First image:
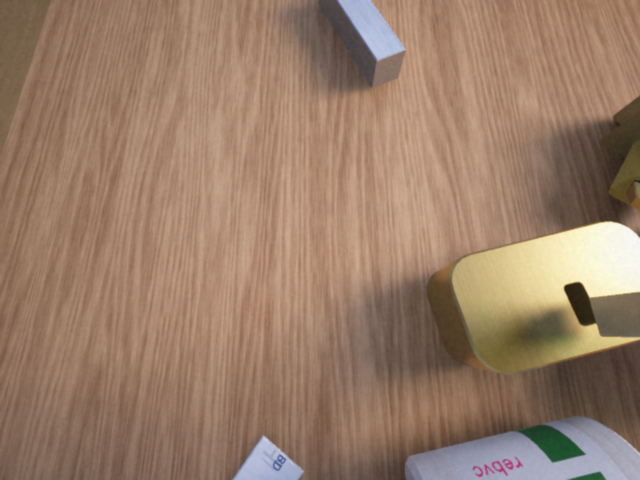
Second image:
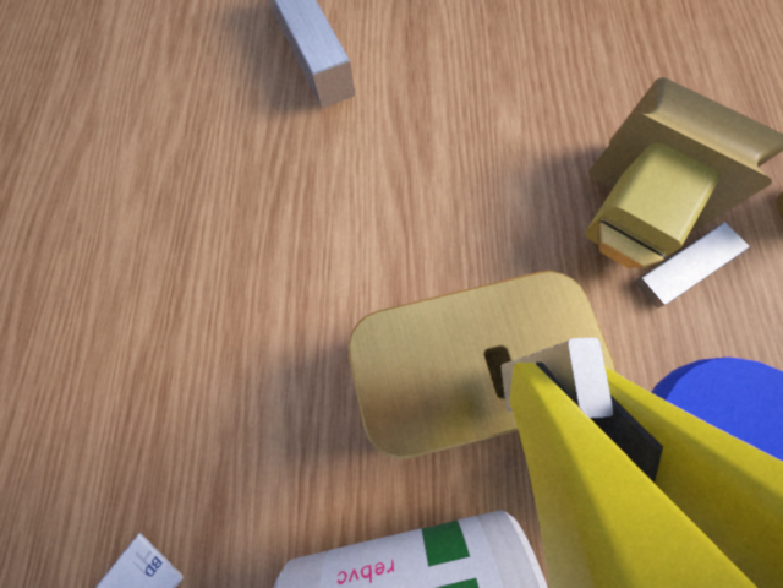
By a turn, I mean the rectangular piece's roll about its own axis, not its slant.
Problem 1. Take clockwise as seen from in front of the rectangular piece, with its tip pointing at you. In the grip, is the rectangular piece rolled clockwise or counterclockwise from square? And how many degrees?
3° clockwise
